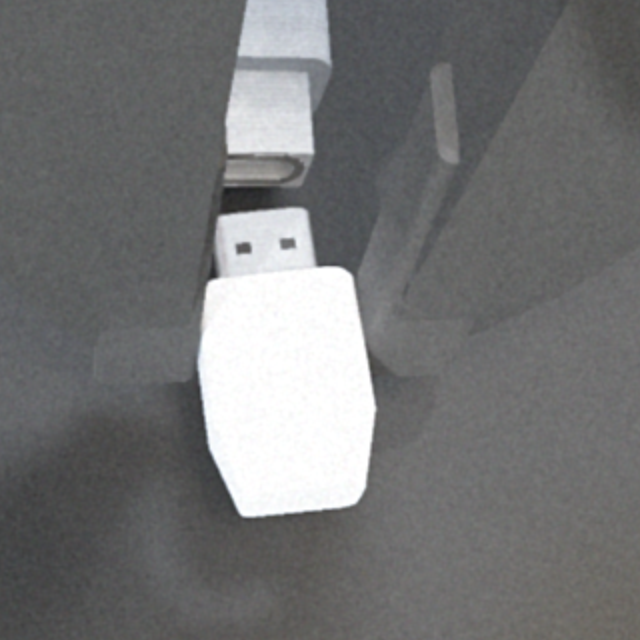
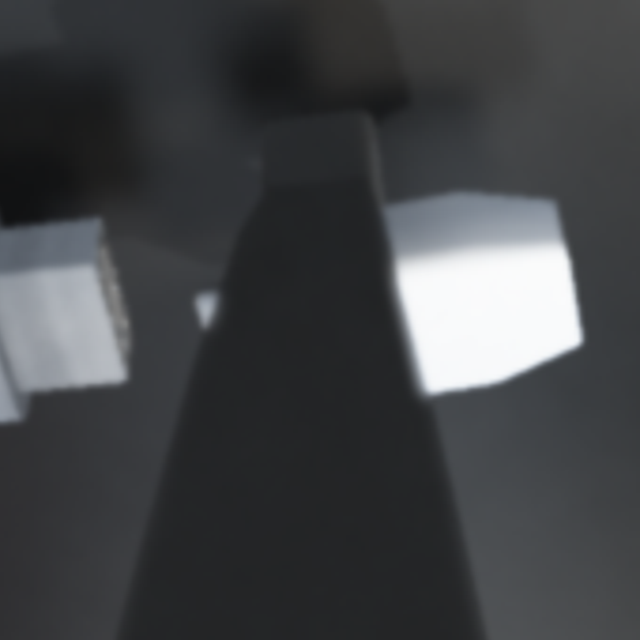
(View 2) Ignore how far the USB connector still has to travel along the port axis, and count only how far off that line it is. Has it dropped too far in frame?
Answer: Yes

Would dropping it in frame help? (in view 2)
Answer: No

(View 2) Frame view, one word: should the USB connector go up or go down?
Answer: up

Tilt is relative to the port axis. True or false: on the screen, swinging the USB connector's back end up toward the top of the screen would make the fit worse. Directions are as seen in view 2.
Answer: True

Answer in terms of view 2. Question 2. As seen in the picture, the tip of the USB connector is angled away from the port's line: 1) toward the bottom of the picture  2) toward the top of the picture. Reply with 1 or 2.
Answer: 1

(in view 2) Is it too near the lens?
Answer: Yes

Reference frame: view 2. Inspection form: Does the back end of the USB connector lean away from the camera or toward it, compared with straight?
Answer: The back end leans 3° toward the camera.

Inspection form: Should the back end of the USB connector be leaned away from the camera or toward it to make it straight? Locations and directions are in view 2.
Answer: The back end should be leaned 3° away from the camera.
